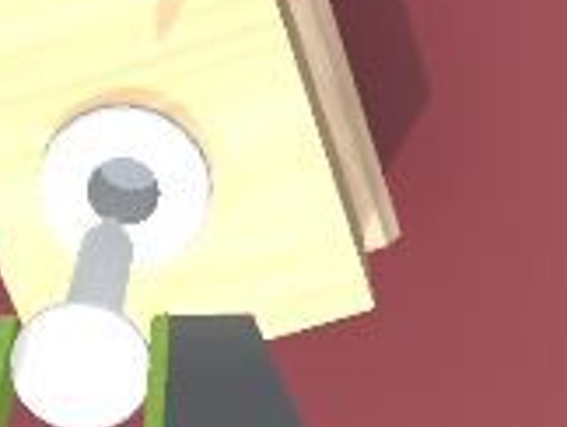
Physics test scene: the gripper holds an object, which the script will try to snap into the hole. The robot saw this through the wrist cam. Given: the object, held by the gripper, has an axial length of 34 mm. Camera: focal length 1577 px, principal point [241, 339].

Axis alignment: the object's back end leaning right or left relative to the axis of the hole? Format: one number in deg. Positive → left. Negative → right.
0
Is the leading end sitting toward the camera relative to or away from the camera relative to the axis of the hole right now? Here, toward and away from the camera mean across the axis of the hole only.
Toward
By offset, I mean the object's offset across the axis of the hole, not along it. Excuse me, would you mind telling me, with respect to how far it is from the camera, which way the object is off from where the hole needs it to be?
Too near the camera
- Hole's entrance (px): [123, 192]
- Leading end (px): [113, 219]
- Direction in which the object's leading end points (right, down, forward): [0.00, -0.43, 0.90]
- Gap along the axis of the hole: 0.0105 m
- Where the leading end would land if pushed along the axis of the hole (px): [121, 184]
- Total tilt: 0 degrees
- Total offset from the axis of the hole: 0.0009 m
